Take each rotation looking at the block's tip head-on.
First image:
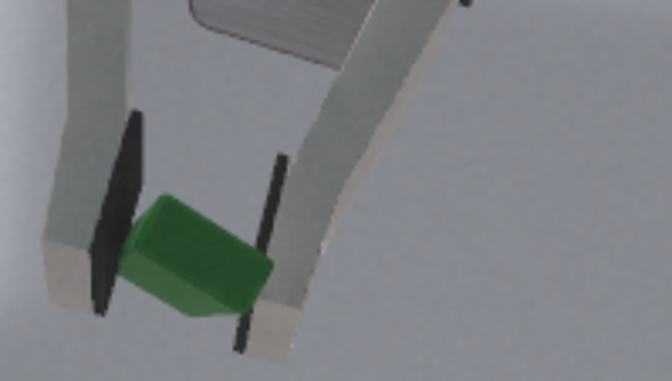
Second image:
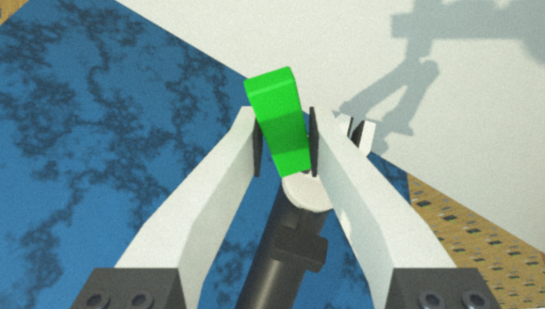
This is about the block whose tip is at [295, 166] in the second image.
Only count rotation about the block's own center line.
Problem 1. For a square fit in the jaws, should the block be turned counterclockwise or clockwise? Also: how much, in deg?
Counterclockwise, 16 degrees
